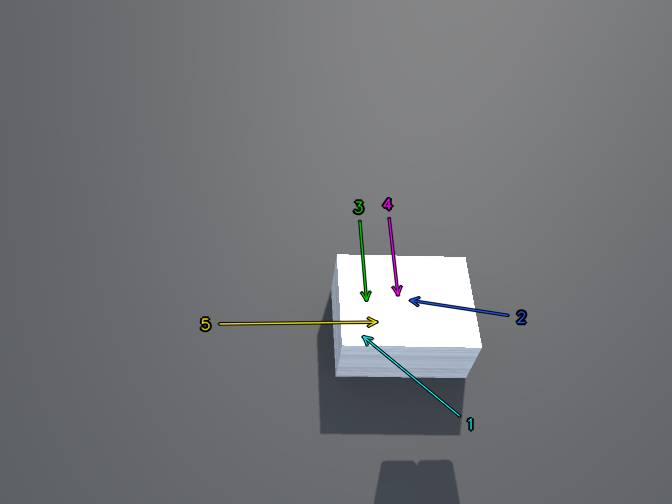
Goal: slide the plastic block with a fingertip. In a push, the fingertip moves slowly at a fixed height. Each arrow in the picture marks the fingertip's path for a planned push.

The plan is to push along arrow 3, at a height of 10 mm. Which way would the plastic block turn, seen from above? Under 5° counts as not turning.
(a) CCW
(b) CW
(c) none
a
